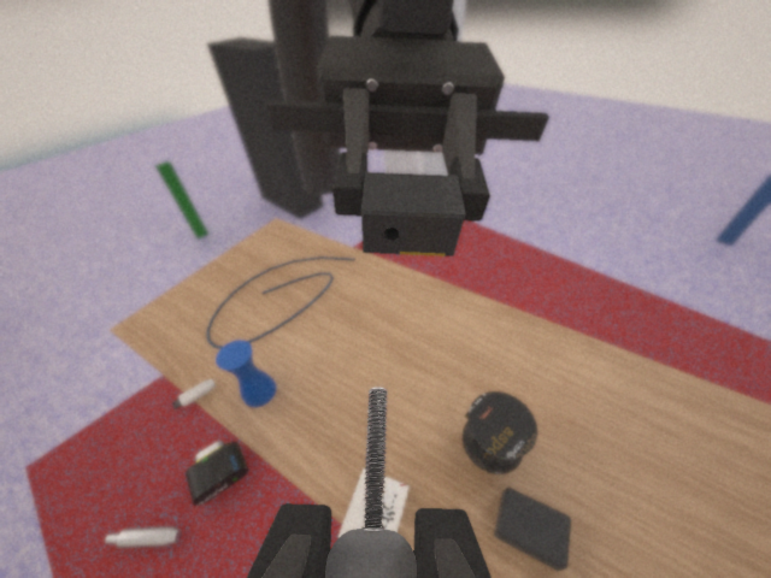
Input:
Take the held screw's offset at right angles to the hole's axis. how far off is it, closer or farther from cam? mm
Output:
farther, 7.9 mm
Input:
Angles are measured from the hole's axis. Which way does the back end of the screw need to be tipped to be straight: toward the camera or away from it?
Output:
The back end needs to be tipped toward the camera.
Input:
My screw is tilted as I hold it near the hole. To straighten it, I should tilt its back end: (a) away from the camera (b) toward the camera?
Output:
b
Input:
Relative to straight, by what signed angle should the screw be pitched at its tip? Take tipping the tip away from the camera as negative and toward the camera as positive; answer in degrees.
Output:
-2°
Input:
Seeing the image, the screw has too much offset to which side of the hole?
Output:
The left
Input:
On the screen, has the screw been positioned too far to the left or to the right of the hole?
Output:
It has been positioned too far to the left.
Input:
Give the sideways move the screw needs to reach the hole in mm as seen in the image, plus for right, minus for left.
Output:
+2.5 mm
